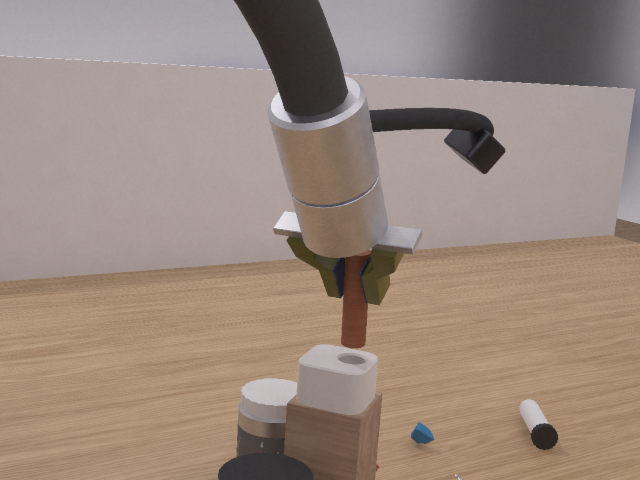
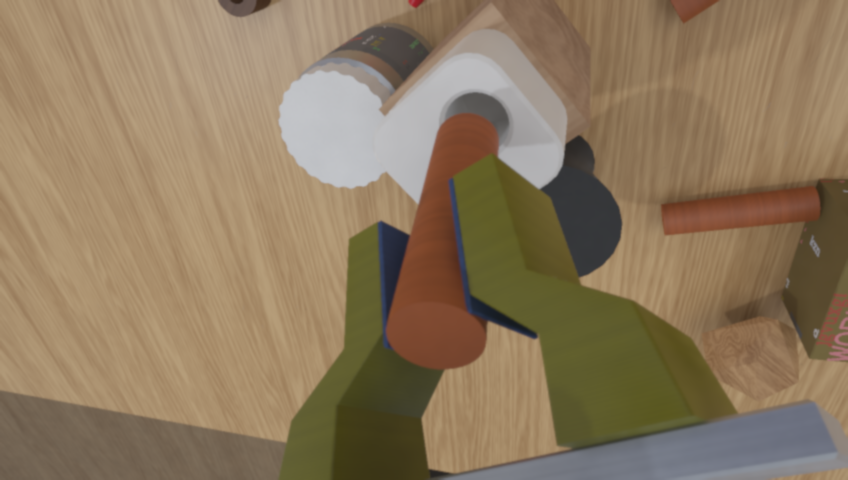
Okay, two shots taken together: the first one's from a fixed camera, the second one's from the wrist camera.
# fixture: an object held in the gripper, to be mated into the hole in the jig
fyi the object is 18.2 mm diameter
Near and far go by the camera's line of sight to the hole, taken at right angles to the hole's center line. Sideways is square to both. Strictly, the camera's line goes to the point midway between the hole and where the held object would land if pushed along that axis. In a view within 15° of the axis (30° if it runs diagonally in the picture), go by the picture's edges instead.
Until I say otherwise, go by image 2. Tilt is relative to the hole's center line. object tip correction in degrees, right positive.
8

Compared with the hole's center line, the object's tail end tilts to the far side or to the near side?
Far side

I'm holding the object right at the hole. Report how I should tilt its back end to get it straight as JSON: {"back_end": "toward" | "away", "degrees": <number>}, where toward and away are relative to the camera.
{"back_end": "toward", "degrees": 2}

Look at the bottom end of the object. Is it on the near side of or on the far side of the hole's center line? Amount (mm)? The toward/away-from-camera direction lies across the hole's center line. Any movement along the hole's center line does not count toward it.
Far side, 0.2 mm

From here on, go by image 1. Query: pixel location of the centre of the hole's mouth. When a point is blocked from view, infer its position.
(352, 358)

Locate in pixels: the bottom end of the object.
(353, 342)

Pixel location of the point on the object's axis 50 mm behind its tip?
(356, 280)

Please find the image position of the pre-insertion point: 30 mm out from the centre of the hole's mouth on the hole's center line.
(355, 319)

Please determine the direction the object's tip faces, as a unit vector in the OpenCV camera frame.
[-0.04, 0.93, 0.35]

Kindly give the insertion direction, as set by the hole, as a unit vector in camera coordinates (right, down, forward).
[-0.06, 0.97, 0.22]

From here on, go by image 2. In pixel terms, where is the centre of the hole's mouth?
(475, 126)

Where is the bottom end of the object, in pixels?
(467, 142)

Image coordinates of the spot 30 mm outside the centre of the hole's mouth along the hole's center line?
(455, 169)

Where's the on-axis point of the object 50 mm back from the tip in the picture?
(448, 256)

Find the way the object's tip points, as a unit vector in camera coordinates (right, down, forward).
[0.13, -0.62, 0.77]

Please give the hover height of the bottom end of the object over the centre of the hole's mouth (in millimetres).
12.2 mm

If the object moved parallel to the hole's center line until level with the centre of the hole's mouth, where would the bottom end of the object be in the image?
(474, 126)

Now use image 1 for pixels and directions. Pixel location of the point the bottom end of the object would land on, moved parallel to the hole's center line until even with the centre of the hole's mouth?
(352, 358)

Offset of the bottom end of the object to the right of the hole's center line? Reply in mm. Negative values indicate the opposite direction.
-0.2
